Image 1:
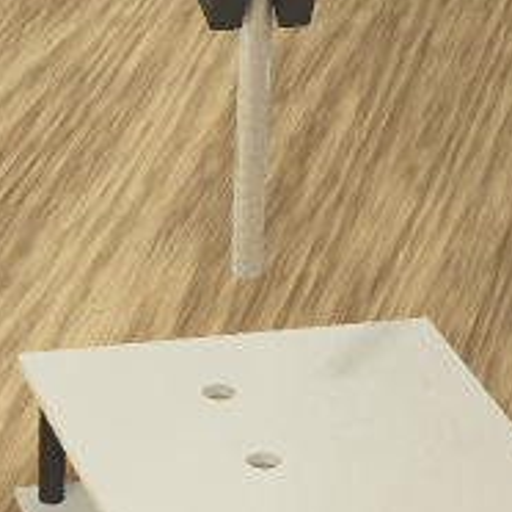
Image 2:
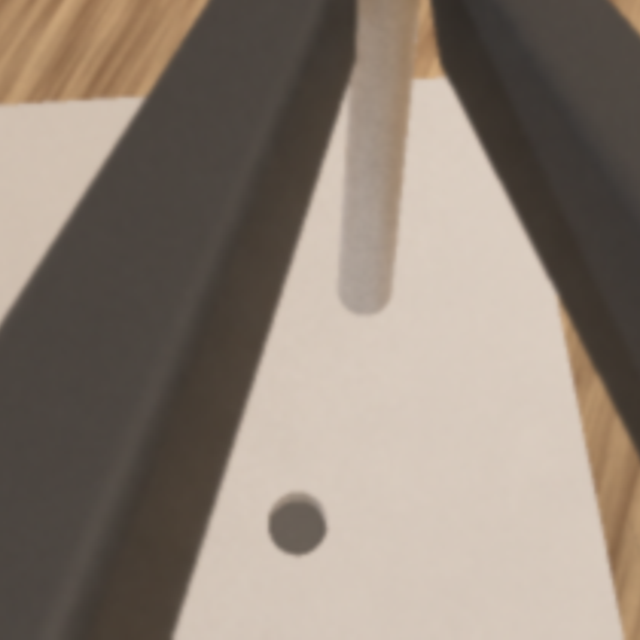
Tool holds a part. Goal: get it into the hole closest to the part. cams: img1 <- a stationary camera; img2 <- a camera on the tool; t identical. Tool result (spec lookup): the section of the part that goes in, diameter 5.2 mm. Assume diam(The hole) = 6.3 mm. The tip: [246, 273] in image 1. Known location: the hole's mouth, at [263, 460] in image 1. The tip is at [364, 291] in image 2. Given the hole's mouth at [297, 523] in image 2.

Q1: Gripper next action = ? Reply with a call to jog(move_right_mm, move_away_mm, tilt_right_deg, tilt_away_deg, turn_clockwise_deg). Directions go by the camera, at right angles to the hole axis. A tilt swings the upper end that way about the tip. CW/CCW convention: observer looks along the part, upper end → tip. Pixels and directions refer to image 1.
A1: jog(4.3, 6.0, 0, 0, 0)
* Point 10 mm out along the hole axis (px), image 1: [266, 408]
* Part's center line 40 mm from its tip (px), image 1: [255, 47]
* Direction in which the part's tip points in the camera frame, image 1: [0.02, 0.91, 0.41]
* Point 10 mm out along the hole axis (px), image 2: [299, 480]
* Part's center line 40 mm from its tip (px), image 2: [384, 30]
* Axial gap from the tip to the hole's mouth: 37.6 mm
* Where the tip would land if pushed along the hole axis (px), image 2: [350, 474]
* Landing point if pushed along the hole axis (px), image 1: [237, 475]
